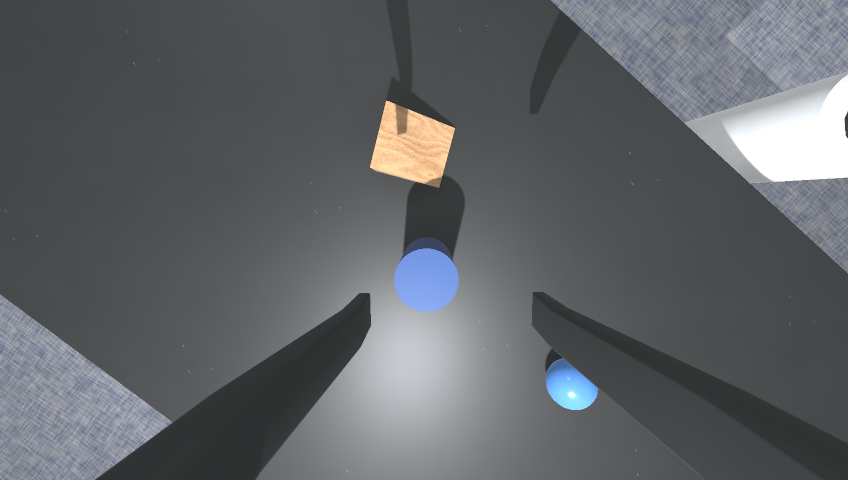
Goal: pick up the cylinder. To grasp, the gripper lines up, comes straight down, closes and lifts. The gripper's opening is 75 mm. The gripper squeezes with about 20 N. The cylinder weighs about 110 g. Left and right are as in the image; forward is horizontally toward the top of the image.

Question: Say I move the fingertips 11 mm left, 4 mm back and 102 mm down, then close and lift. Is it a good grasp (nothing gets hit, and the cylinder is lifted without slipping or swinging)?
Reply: Yes
